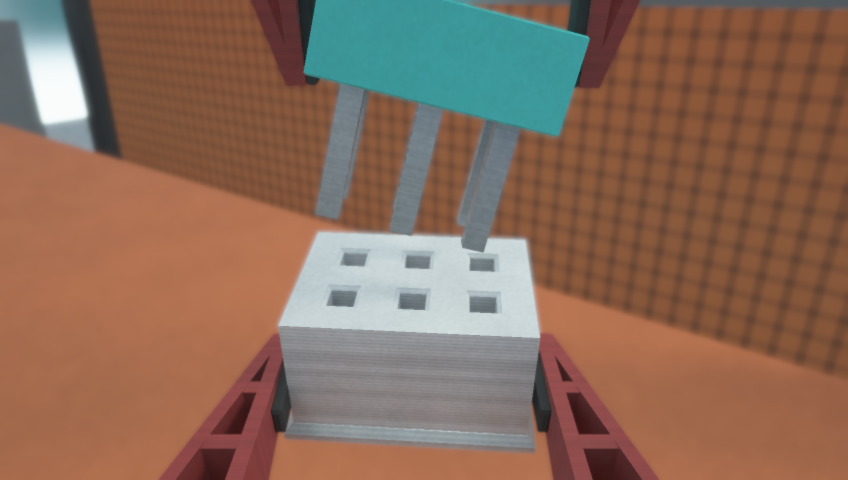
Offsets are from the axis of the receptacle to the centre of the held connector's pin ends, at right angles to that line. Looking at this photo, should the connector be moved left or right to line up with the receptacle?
It should be moved right.
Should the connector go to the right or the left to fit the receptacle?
It should go to the right.
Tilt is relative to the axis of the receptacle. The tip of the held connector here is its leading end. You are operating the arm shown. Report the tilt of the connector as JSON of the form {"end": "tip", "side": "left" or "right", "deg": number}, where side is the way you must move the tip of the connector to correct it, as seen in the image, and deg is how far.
{"end": "tip", "side": "right", "deg": 14}
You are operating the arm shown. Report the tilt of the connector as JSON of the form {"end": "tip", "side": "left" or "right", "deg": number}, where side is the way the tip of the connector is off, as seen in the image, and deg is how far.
{"end": "tip", "side": "left", "deg": 14}
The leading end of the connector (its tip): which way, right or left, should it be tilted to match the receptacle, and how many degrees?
Right, 14°
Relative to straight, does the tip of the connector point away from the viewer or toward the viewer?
toward
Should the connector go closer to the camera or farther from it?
Closer
